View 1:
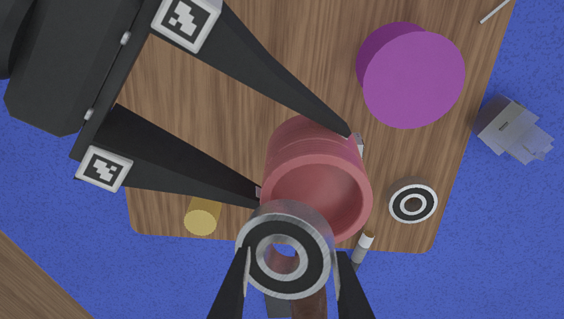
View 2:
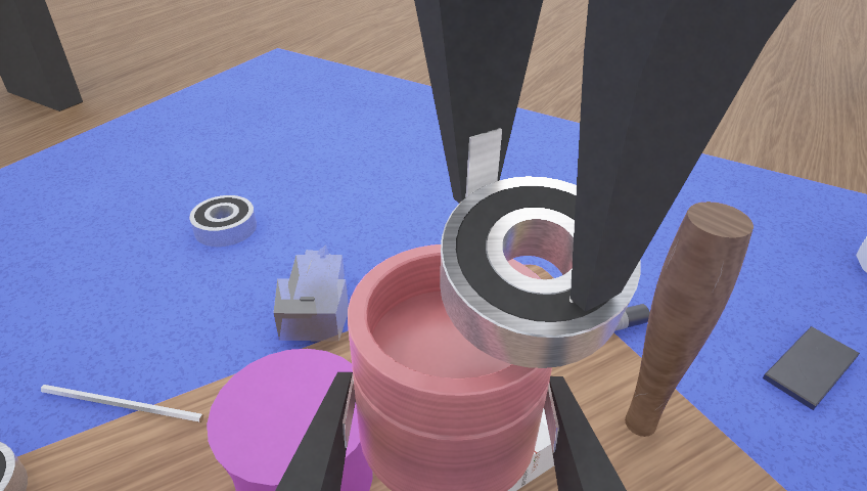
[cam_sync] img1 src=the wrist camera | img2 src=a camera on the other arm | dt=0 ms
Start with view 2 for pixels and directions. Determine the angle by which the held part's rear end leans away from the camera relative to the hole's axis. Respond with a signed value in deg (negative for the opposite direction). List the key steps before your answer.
Leading end at (531, 283)
10 mm back along its center line: (537, 256)
If it were straight, that would be at (536, 246)
The difference has a component of 8.1 px nearer to the camera
At about 3.1 px/mm, that's 8.1 / 3.1 = 2.6 mm
Its rear end leans asin(2.6 / 10) = 15° that way, so its leading end points further from the camera
Answer: -15

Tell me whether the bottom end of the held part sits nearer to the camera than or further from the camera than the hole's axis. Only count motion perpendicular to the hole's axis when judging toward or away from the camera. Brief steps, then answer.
View 2: leading end at (531, 283), hole at (453, 308)
View 1: leading end at (288, 241), hole at (316, 204)
Let g be the gap along the axis, d the offset away from view 2's camera, and s the offset to the right in view 2
s ≈ 16.1 mm
In view 2 it looks 6.0 mm out along the axis: 0.72 g + 0.69 d - 0.06 s = 6.0
In view 1 it looks -12.7 mm across the axis (right is positive): 0.66 d - 0.75 s = -12.7
Solving: g = 10.6 mm, d = -0.9 mm
Answer: Nearer
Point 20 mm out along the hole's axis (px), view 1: (318, 235)
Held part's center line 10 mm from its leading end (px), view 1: (283, 254)
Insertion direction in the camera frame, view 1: [0.03, -0.48, 0.88]
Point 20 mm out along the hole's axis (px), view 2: (457, 237)
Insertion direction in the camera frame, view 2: [-0.02, 0.79, 0.62]
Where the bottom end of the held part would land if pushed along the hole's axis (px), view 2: (525, 318)
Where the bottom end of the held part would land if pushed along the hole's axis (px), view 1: (288, 225)

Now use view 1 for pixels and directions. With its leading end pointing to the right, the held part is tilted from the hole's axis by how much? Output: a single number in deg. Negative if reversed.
12

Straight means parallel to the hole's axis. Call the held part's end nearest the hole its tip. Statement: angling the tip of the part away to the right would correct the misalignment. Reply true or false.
false
